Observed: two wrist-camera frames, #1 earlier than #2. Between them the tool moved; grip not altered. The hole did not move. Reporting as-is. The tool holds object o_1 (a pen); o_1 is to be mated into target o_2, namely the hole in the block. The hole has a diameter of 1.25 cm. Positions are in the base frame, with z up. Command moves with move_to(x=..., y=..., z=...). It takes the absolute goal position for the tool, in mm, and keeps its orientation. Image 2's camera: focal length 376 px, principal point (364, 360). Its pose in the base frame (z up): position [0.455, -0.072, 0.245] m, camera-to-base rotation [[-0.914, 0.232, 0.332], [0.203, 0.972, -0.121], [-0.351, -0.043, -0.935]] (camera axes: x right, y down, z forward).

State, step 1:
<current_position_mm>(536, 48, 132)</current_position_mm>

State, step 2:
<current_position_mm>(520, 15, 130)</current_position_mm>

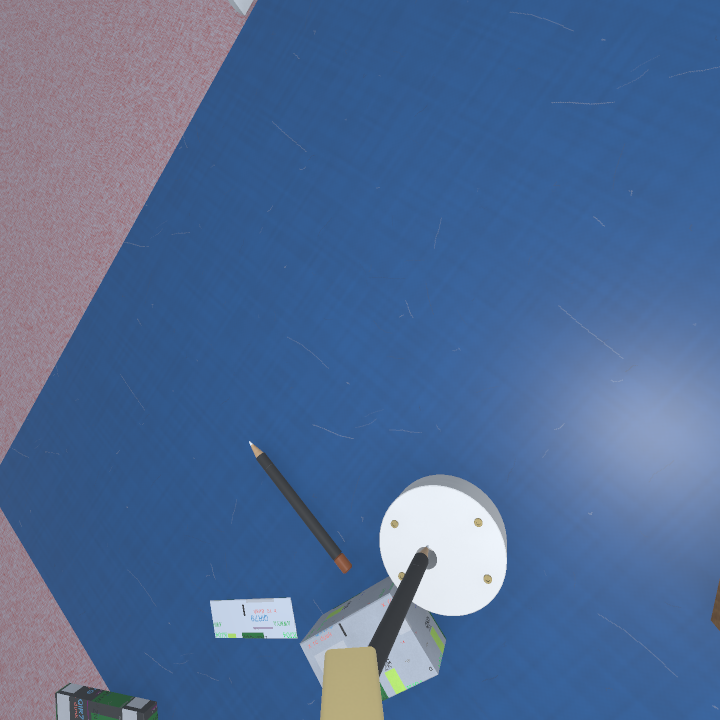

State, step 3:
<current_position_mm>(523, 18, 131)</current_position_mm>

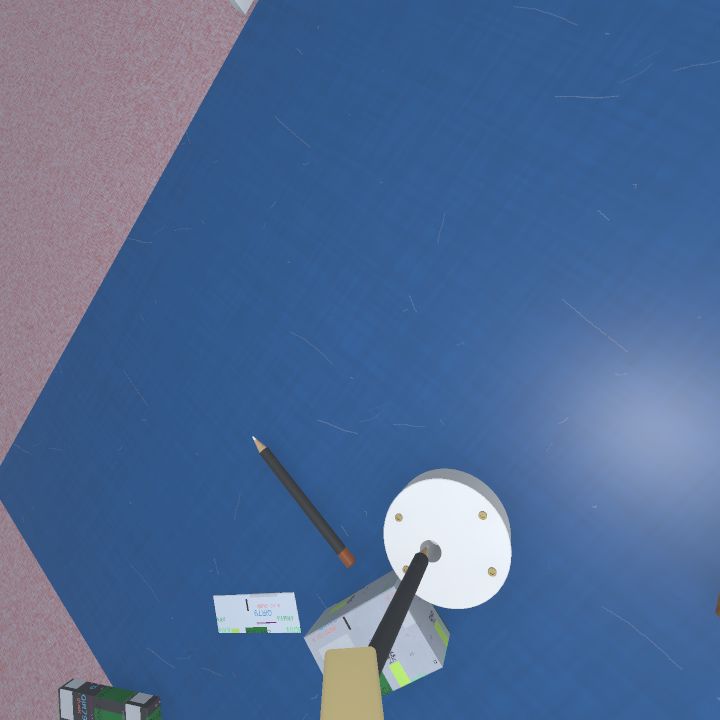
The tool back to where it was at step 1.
move_to(x=536, y=48, z=132)
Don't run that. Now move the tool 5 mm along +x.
move_to(x=528, y=18, z=131)
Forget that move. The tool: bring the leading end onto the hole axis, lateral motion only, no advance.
move_to(x=525, y=24, z=131)
